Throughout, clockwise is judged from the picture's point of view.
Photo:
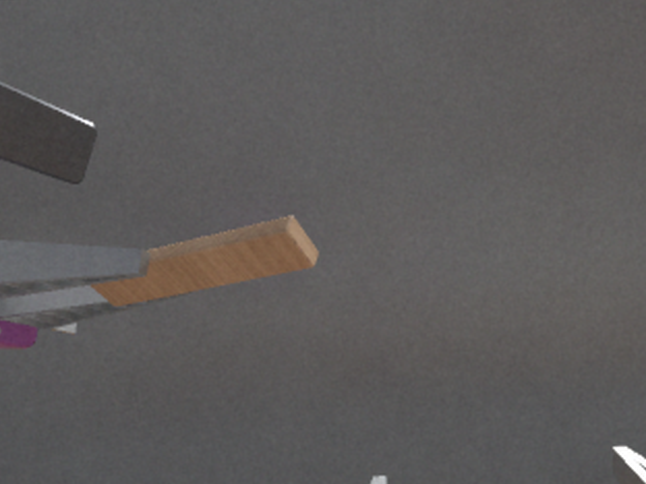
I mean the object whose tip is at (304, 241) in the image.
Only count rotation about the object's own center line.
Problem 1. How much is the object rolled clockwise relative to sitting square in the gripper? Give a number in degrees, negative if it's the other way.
25.1
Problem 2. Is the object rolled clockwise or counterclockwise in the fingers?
Clockwise
